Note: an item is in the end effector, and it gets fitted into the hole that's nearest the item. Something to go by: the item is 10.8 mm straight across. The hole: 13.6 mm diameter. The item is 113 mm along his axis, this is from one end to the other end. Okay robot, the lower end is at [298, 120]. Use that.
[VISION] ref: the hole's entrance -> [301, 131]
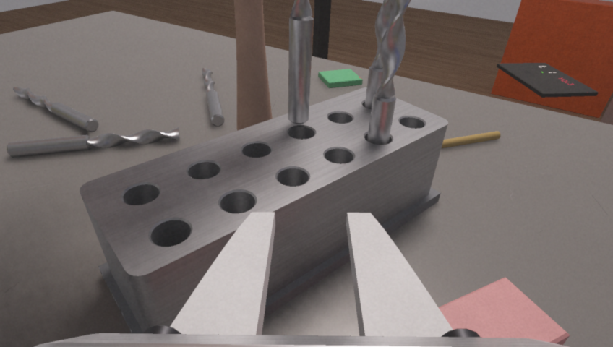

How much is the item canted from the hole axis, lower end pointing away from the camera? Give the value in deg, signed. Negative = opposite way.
-3

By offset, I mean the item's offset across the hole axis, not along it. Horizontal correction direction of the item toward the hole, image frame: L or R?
R

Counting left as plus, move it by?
-1.8 mm

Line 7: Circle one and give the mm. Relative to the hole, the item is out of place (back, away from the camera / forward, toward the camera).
Back, away from the camera, 6.0 mm

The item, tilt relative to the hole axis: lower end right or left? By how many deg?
0 degrees

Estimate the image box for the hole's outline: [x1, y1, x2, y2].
[288, 125, 314, 138]

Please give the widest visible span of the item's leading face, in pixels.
17 px

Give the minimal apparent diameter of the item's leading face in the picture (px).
7 px

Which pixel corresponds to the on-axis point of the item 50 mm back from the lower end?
[301, 18]

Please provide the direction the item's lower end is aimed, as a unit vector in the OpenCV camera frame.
[-0.03, 0.85, 0.53]

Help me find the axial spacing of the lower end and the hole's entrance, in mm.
3.4 mm

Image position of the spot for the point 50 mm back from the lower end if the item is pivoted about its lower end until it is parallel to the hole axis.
[300, 19]

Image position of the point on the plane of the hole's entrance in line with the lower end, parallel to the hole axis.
[298, 126]

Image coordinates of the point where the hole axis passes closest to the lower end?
[301, 126]
